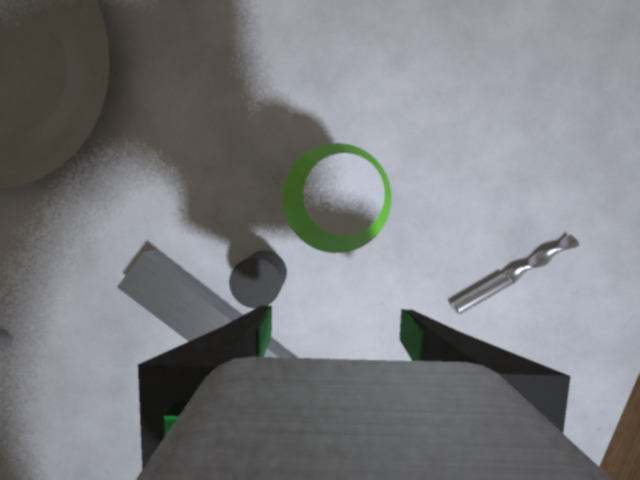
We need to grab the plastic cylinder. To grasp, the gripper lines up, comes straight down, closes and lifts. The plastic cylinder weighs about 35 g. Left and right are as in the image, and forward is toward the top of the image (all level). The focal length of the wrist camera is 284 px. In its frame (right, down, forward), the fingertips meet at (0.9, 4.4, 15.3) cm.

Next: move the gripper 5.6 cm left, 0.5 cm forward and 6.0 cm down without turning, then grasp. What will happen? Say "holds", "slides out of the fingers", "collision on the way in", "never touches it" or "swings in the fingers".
holds

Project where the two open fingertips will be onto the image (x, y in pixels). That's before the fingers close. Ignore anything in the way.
(210, 282) and (303, 285)

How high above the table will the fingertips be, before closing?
2.6 cm

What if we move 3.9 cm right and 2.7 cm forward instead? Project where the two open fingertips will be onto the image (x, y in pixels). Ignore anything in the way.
(345, 271) and (475, 274)

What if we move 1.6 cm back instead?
(272, 349) and (399, 352)

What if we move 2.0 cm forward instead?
(271, 284) and (401, 287)

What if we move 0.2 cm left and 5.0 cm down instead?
(280, 293) and (377, 296)

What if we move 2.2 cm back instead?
(272, 359) and (398, 362)

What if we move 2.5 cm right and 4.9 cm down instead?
(319, 293) and (416, 296)

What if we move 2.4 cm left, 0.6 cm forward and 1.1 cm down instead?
(233, 303) and (353, 306)
